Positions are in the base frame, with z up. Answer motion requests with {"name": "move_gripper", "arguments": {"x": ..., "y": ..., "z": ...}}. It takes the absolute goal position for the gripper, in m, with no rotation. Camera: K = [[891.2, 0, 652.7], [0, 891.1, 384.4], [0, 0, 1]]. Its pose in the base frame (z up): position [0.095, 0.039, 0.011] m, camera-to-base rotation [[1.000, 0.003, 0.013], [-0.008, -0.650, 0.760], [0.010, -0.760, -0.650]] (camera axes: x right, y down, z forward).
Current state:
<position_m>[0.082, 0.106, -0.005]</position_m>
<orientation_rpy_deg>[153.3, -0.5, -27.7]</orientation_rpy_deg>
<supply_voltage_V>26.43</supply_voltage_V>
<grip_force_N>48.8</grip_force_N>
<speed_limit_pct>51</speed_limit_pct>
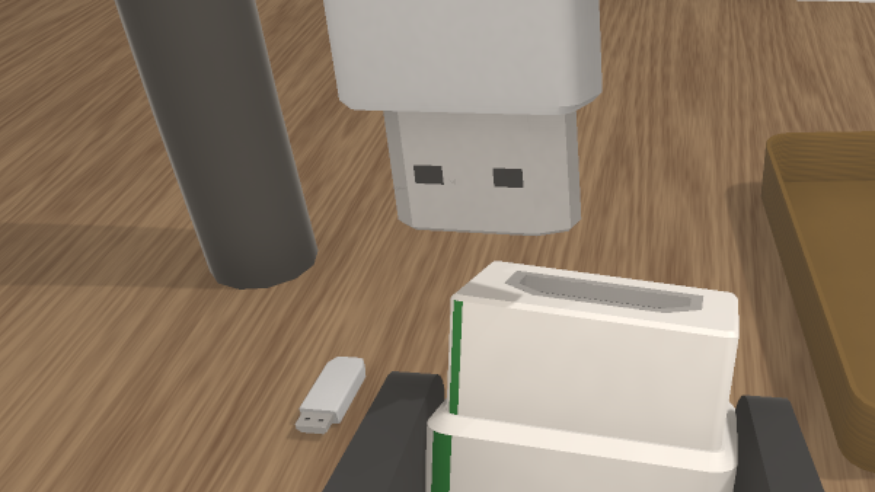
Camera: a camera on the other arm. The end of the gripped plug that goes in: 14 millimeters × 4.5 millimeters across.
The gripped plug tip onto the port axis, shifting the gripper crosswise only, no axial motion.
{"name": "move_gripper", "arguments": {"x": 0.091, "y": 0.110, "z": -0.008}}
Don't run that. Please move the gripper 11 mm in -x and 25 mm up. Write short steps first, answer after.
Now at [0.082, 0.106, -0.005]
Move by [-0.011, 0.000, 0.025]
x: 0.082 - 0.011 = 0.071
y: 0.106 + 0.000 = 0.106
z: -0.005 + 0.025 = 0.020
=> {"name": "move_gripper", "arguments": {"x": 0.071, "y": 0.106, "z": 0.020}}
